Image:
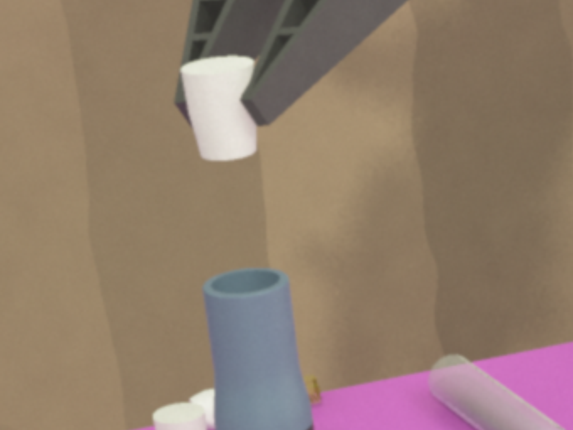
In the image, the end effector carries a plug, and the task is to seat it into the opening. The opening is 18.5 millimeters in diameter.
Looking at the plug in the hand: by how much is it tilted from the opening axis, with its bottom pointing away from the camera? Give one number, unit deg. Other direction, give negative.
0
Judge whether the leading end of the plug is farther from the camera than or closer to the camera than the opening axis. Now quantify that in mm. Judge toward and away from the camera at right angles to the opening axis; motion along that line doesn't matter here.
0.0 mm
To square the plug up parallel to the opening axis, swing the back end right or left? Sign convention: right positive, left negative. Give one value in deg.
0
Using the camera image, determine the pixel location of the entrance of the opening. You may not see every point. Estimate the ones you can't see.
(245, 281)
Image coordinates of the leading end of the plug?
(228, 152)
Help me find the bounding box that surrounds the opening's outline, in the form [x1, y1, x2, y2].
[211, 270, 279, 293]
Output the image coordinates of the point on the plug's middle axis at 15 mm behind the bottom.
(221, 96)
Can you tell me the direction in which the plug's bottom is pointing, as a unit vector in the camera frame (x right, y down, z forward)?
[0.08, 0.92, 0.39]
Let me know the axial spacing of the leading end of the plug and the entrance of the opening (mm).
35.7
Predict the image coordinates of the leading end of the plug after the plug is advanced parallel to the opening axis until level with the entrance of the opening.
(245, 281)
